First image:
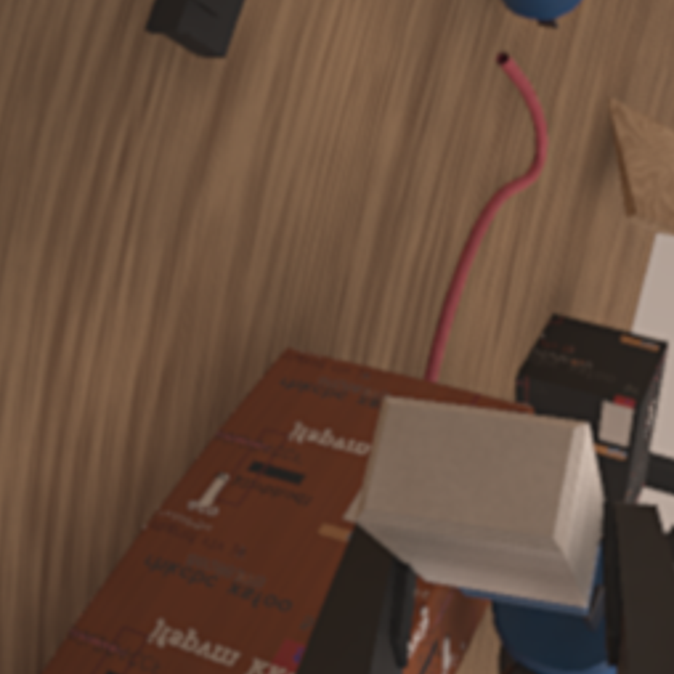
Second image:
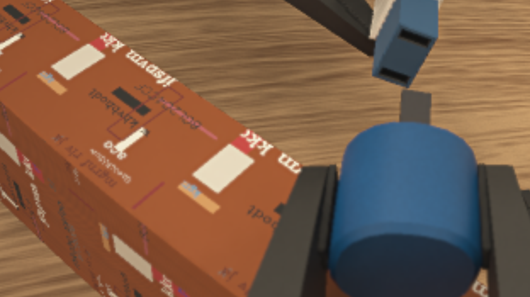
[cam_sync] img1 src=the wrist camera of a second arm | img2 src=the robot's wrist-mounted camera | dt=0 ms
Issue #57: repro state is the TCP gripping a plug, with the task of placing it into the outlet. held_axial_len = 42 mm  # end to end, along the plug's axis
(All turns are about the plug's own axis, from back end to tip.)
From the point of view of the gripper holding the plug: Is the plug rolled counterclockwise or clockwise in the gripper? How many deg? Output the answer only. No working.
12° clockwise

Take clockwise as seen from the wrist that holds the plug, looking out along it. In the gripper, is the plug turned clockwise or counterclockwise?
clockwise

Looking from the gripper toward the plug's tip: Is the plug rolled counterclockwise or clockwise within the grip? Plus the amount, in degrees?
12° clockwise

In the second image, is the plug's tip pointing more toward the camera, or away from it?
away

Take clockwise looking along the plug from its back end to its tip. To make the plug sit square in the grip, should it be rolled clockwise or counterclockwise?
counterclockwise
